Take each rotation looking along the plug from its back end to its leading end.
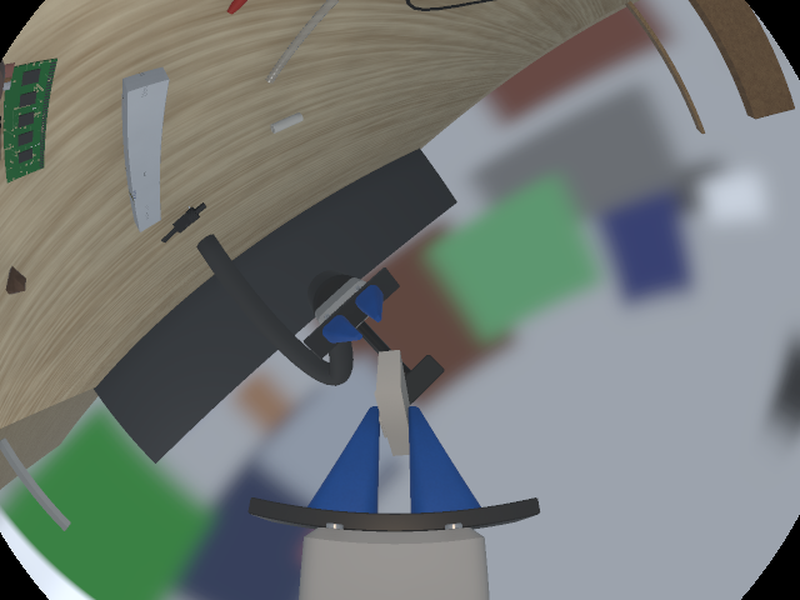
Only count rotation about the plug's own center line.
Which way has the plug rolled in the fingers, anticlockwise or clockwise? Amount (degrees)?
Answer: 8.5 deg anticlockwise
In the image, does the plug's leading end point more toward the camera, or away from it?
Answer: away
